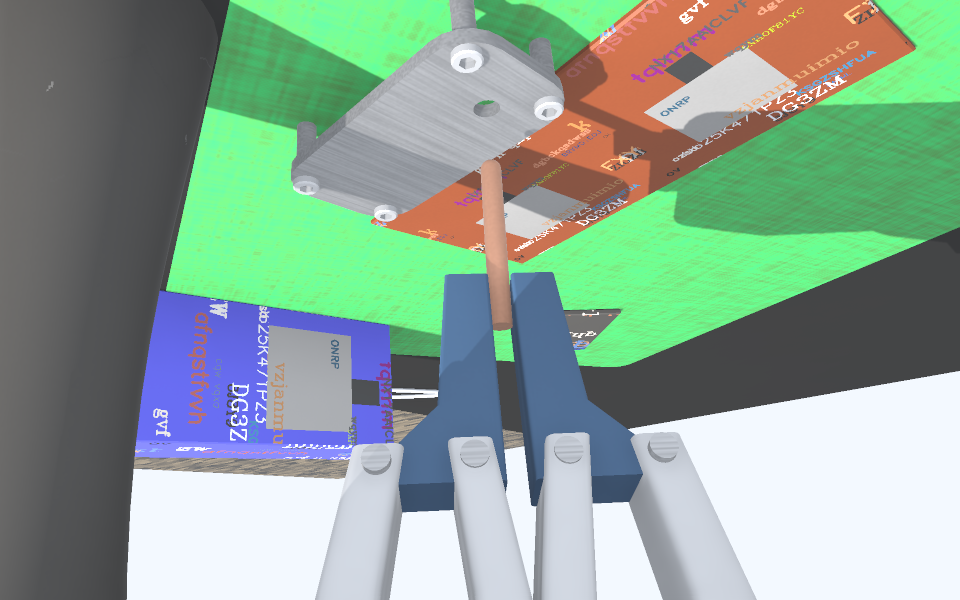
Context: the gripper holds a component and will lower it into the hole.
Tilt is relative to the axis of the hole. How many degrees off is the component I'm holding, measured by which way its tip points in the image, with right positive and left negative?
2°
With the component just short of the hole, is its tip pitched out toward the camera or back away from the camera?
Back away from the camera
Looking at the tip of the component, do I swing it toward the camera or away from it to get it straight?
Toward
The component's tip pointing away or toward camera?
away
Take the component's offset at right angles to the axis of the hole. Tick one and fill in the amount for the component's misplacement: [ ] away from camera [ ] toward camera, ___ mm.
Away from camera, 2.5 mm
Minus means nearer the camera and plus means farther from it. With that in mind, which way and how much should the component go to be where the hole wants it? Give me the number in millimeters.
-2.5 mm
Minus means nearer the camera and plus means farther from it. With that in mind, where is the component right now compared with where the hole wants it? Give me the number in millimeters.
+2.5 mm
